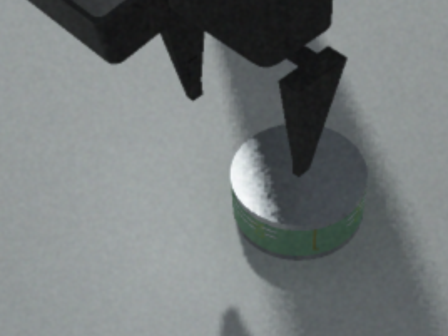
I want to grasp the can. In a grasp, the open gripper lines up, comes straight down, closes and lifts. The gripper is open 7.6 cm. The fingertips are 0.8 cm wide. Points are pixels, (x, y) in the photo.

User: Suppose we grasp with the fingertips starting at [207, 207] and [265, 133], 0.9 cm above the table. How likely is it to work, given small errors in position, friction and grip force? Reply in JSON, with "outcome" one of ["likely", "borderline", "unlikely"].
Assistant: {"outcome": "unlikely"}
